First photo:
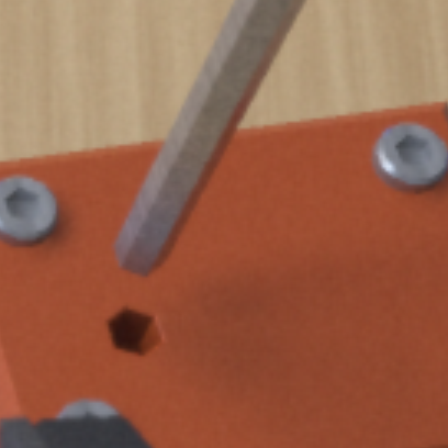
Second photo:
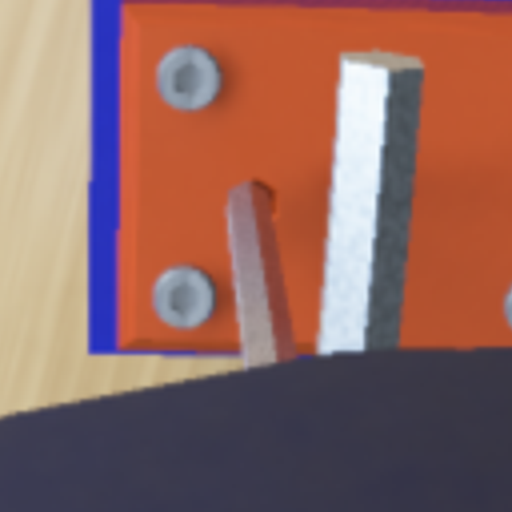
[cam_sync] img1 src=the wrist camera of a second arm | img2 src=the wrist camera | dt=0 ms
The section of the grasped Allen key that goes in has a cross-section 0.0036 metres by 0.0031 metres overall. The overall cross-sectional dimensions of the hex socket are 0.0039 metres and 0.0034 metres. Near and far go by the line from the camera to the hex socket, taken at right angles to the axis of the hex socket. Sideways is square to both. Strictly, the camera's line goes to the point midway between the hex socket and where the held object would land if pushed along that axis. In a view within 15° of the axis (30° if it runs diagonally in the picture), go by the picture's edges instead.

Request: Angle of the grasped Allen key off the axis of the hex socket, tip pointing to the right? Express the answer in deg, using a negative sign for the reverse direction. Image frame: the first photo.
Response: 0.0

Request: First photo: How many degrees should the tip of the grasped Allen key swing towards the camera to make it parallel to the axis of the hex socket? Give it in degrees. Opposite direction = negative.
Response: 0.0

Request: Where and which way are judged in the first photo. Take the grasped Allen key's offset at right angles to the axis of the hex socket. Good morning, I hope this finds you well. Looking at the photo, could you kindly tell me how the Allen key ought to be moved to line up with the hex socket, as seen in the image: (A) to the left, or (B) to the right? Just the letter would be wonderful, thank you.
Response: B

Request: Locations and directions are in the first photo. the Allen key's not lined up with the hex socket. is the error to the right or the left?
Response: to the left

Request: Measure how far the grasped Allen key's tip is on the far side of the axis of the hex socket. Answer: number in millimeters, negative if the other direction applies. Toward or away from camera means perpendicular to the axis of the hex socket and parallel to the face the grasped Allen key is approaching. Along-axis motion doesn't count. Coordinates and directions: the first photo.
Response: 0.9

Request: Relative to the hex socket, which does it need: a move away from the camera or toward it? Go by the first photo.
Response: toward
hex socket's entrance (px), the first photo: (135, 331)
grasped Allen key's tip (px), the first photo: (138, 255)
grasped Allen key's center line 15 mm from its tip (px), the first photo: (197, 140)
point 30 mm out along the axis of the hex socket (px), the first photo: (260, 101)
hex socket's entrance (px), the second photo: (256, 203)
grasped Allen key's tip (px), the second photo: (247, 202)
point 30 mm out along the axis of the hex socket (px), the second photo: (275, 322)
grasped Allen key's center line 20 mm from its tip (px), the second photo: (258, 280)
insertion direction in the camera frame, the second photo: [0.12, -0.39, 0.91]
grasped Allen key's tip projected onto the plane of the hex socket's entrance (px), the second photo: (243, 177)
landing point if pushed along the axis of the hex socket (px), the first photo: (112, 306)

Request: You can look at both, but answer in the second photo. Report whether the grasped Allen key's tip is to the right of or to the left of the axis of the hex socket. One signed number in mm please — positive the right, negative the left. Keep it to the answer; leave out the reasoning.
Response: -0.7
